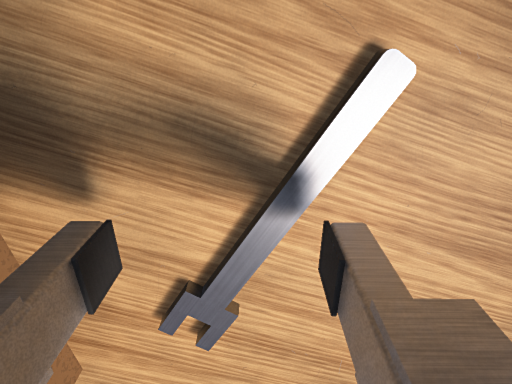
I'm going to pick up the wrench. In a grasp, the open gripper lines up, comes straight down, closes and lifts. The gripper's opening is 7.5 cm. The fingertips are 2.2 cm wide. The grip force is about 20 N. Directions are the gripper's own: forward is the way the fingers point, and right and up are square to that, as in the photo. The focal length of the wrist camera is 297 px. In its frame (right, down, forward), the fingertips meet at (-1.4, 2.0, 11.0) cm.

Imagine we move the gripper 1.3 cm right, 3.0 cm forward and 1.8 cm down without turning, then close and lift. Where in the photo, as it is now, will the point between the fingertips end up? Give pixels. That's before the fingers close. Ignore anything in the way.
(255, 239)

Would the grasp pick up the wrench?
Yes

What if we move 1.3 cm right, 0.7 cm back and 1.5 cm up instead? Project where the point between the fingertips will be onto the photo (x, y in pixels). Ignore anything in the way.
(253, 219)
